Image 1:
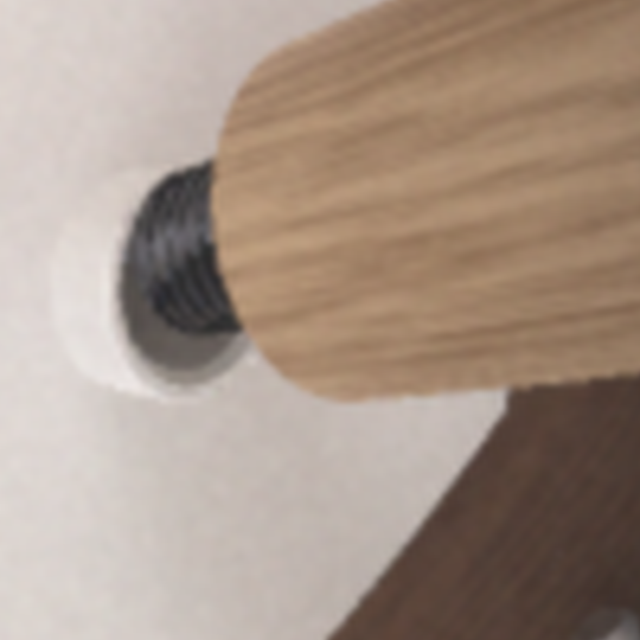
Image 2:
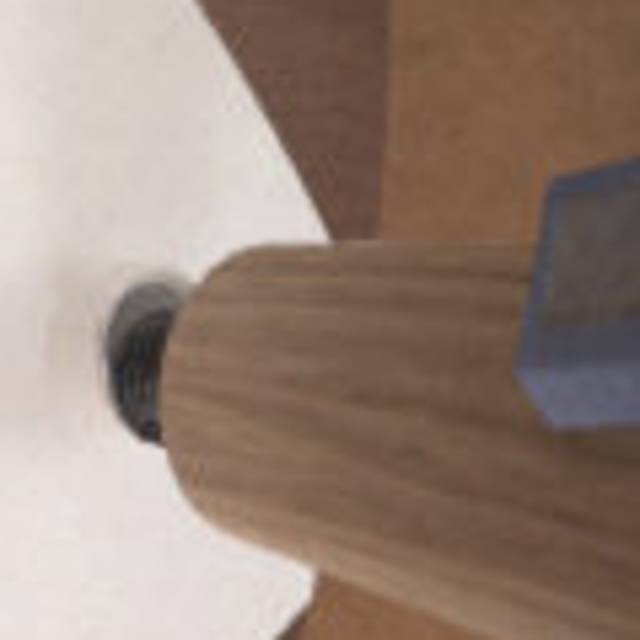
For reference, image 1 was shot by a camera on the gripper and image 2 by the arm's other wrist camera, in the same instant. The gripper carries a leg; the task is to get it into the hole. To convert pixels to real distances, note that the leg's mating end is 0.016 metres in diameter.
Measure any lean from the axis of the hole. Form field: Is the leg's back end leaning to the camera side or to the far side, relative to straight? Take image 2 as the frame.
The back end leans 7° to the camera side.
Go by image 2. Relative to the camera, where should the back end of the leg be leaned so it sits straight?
Away from the camera
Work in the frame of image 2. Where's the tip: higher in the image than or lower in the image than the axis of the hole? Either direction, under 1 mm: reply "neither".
Lower
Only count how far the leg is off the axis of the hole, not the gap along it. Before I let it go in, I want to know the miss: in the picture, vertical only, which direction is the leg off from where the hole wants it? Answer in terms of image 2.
Down
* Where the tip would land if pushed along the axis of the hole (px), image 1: (185, 252)
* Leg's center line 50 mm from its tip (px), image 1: (597, 147)
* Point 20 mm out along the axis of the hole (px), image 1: (330, 294)
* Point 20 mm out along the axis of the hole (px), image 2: (277, 344)
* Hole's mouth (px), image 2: (164, 352)
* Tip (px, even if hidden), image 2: (162, 377)
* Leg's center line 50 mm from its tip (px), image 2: (461, 427)
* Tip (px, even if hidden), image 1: (193, 253)
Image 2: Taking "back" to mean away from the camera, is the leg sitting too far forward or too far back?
too far forward
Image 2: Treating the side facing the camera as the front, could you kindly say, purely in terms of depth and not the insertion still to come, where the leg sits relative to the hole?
In front of it
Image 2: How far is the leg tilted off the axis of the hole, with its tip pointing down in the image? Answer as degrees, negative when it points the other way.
-5
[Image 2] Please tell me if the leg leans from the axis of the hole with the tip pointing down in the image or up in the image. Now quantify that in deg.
Up, 5 deg
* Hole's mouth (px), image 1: (195, 284)
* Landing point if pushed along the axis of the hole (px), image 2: (156, 377)
